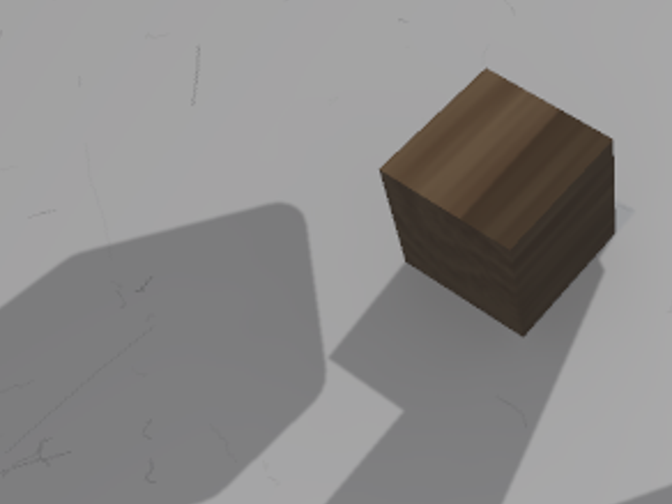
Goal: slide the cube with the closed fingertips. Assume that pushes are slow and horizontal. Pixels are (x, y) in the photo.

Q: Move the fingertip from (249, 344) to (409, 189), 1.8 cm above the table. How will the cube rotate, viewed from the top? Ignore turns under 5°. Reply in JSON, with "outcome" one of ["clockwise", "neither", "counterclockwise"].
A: {"outcome": "clockwise"}
